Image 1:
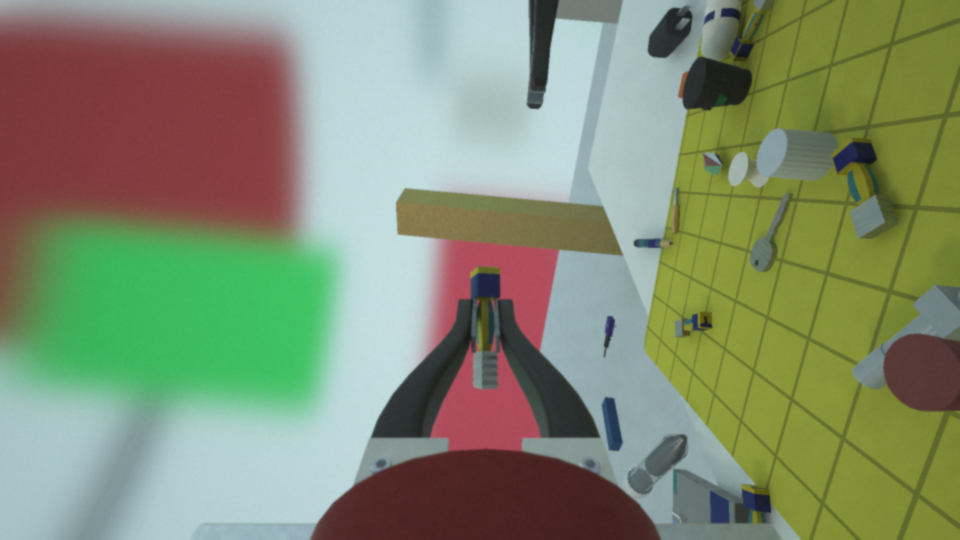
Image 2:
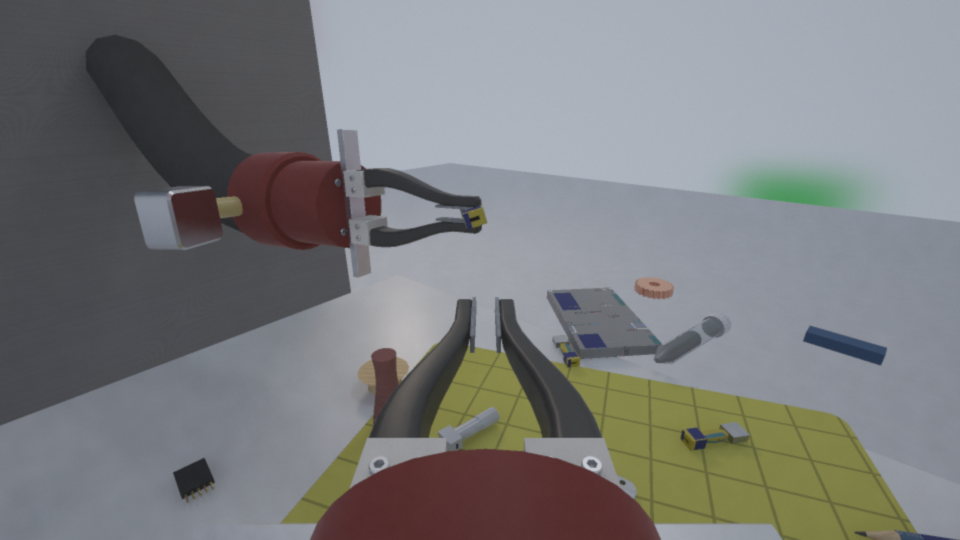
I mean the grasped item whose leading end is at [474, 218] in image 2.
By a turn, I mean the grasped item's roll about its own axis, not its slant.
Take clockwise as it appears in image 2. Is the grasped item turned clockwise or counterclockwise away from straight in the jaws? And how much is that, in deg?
16 degrees counterclockwise
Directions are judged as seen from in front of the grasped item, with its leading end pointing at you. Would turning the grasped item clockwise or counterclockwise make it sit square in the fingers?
clockwise
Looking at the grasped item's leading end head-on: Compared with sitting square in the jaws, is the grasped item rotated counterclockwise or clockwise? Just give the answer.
counterclockwise
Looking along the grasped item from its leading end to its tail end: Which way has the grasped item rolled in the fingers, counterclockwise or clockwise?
counterclockwise
